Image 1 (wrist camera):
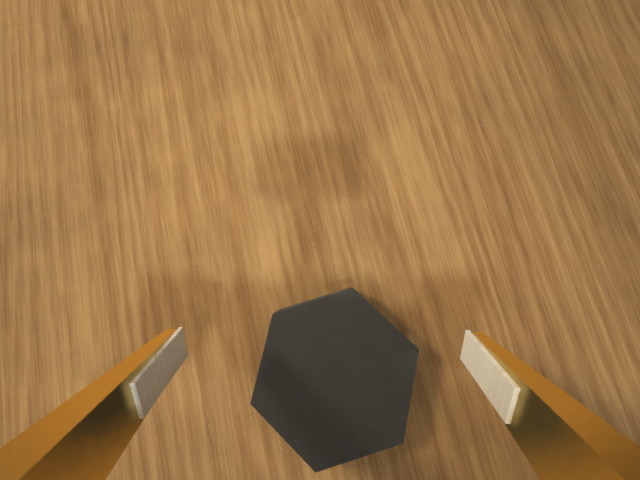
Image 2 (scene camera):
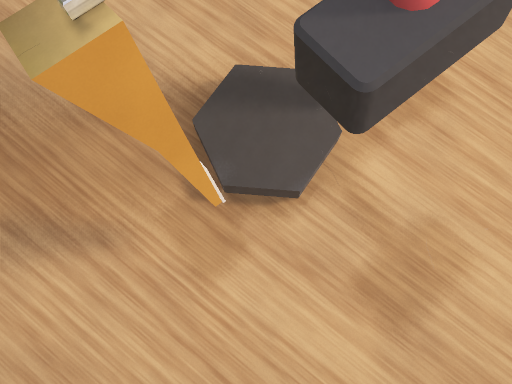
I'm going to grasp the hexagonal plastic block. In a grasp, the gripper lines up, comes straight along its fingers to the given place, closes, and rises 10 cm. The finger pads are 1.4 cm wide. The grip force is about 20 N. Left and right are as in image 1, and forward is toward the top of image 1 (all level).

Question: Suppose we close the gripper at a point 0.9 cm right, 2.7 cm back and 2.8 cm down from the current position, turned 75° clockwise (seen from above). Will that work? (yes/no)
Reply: yes
